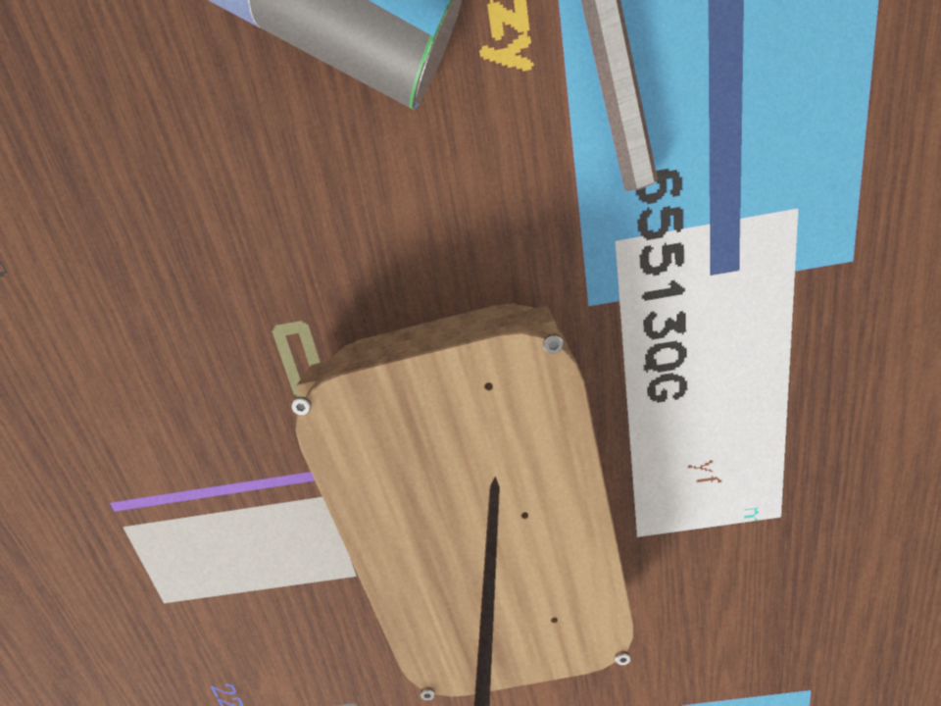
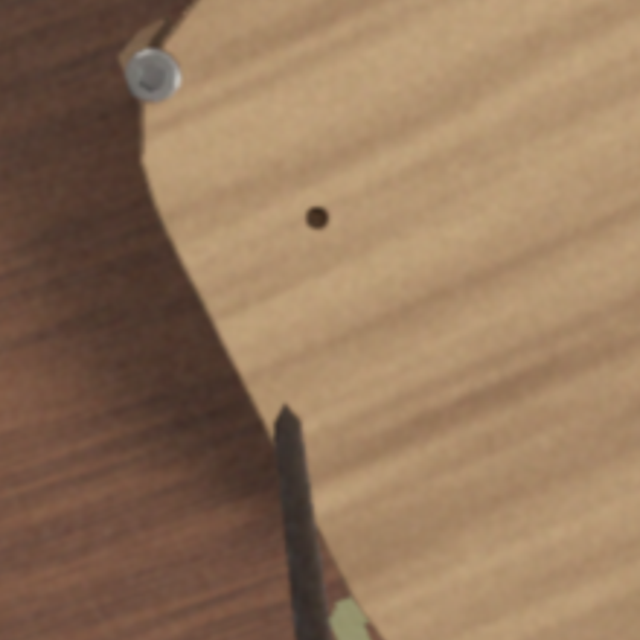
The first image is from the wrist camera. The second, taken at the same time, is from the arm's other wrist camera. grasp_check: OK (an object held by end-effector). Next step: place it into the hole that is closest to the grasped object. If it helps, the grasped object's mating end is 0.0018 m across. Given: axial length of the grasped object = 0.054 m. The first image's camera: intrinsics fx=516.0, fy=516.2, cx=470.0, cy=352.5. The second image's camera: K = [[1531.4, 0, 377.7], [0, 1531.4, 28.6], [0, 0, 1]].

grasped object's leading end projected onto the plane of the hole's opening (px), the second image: (310, 220)
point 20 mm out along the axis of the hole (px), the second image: (305, 300)
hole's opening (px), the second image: (316, 218)

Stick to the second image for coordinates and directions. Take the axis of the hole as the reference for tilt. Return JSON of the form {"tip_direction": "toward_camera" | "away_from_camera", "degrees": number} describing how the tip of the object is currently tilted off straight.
{"tip_direction": "toward_camera", "degrees": 3}

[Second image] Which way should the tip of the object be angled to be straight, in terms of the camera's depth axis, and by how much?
Away from the camera, 3°
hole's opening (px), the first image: (488, 386)
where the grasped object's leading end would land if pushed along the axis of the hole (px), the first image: (488, 384)
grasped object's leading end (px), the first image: (495, 476)
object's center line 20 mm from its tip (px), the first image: (489, 571)
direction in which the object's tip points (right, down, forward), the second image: [-0.12, -0.24, 0.96]
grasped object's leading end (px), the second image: (284, 405)
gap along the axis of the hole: 37.9 mm

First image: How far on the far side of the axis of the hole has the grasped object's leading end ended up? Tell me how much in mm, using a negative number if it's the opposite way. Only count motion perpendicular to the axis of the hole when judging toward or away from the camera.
-0.5
